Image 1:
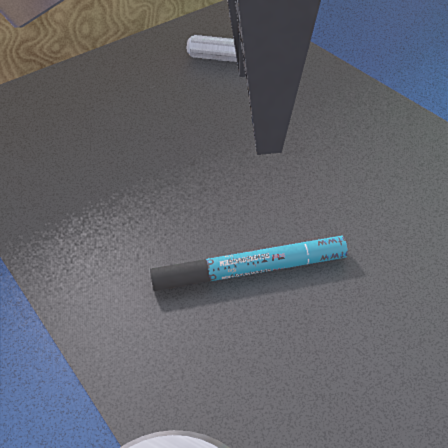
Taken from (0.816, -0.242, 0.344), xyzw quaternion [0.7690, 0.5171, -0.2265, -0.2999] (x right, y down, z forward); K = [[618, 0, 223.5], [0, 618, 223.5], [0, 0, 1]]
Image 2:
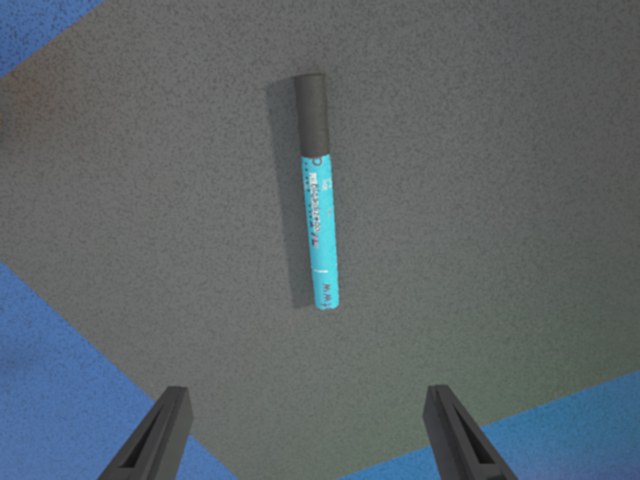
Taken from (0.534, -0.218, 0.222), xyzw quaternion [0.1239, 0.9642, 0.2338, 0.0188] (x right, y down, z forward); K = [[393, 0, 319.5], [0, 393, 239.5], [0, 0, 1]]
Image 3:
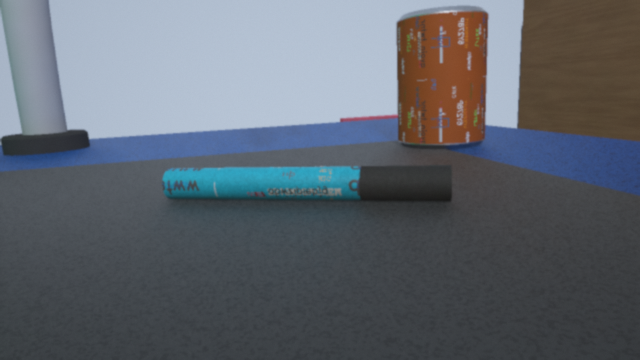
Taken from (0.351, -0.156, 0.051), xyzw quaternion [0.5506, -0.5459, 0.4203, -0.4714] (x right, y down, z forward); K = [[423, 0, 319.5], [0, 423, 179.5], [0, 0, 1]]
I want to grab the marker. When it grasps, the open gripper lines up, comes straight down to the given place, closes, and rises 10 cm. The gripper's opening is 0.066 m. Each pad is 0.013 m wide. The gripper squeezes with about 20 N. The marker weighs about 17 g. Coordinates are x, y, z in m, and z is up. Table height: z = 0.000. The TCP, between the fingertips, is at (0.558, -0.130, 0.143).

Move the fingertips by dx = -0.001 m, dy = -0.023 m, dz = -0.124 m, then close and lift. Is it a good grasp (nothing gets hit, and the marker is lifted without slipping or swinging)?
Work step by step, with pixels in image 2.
Open fingertips: (239, 182) and (362, 183)
Their height above the table: 0.020 m
Way in: clear.
Between the pads: nothing. They close 0.003 m short of it.
Answer: No
